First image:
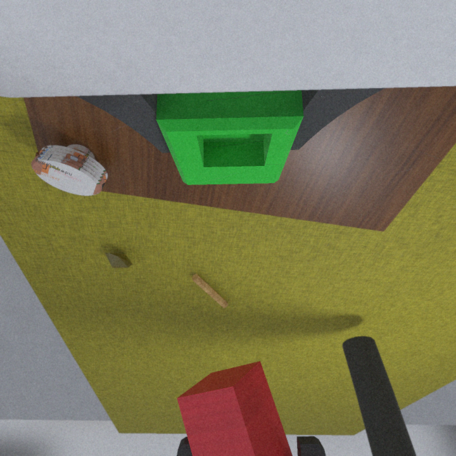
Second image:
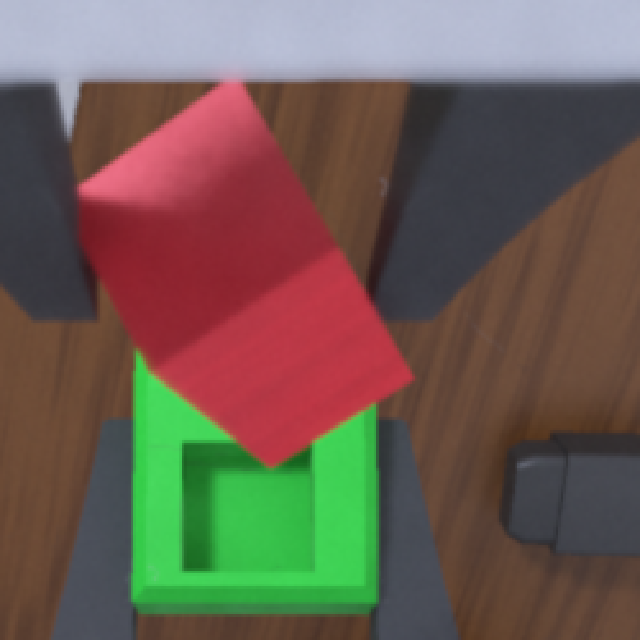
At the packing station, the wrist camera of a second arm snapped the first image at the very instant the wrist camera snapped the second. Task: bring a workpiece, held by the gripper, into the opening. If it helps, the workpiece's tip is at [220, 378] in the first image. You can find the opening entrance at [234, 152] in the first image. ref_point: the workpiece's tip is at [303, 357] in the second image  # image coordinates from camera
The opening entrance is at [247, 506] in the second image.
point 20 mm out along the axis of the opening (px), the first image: [235, 222]
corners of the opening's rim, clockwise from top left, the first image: [196, 135], [272, 133], [264, 165], [203, 167]
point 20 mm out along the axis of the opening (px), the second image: [249, 472]
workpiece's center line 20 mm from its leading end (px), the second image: [237, 277]
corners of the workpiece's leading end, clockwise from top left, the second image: [198, 336], [335, 245], [414, 379], [270, 468]
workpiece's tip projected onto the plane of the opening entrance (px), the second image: [278, 494]
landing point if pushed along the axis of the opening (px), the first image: [218, 155]
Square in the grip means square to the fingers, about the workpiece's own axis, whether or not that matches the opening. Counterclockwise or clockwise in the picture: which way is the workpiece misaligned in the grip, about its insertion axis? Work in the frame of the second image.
counterclockwise
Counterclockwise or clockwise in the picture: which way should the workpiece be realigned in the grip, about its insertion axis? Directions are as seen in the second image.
clockwise
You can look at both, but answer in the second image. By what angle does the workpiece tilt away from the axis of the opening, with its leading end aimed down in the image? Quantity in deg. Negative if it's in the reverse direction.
0
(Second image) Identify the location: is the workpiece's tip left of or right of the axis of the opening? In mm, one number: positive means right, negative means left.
4
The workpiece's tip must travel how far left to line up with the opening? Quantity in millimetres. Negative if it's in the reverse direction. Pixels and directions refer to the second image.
4
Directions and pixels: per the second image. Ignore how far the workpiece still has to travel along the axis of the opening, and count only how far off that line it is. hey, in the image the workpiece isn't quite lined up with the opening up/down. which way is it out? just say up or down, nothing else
up
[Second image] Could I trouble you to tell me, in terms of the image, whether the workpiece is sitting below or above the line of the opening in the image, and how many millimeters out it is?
Above, 2 mm
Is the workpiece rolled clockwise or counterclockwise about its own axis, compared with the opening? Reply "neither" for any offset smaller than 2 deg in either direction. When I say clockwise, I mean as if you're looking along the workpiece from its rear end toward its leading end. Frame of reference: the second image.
counterclockwise
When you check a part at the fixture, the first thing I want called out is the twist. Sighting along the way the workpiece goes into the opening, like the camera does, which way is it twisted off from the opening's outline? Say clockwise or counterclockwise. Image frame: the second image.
counterclockwise
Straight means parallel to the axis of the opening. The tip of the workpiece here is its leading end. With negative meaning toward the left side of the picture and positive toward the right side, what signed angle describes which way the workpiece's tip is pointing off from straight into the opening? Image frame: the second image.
+18°
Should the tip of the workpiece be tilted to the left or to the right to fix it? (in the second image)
The tip should be tilted to the left.
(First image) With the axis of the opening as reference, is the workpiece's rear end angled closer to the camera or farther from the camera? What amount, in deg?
1 deg closer
